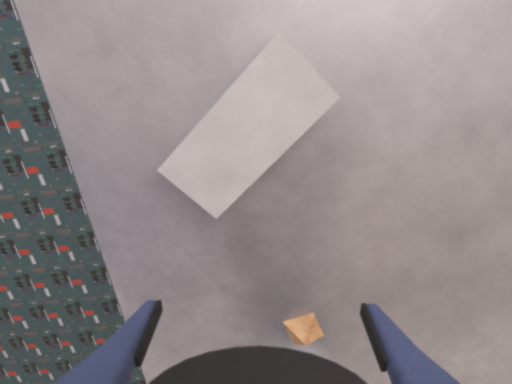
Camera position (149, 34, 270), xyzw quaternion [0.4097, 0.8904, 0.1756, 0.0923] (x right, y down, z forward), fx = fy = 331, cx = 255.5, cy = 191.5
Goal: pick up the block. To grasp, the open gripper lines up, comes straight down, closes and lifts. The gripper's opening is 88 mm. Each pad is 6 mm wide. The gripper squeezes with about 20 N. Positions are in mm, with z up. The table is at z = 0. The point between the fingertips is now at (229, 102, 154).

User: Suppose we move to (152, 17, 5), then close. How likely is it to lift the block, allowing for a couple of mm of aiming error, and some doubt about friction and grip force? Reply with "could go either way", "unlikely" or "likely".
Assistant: unlikely

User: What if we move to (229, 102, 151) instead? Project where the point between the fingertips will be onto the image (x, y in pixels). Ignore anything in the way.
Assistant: (260, 300)

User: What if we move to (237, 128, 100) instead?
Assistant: (285, 274)

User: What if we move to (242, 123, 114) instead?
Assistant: (274, 289)

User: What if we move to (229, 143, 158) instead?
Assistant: (328, 358)

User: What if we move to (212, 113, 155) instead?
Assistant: (306, 298)

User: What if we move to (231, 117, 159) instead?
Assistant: (283, 334)

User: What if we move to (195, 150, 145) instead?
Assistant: (385, 303)
